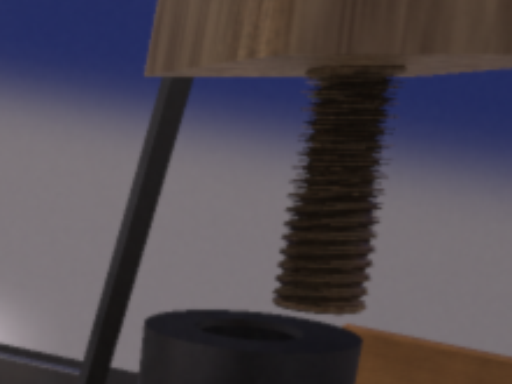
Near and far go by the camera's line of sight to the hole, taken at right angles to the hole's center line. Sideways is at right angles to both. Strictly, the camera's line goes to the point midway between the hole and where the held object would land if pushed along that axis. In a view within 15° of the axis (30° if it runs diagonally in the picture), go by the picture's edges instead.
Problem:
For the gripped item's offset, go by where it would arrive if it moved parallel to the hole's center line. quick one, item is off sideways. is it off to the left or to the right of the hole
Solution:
to the right
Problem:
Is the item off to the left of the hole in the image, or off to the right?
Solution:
It's off to the right.
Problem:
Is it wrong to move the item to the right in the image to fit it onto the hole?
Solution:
Yes
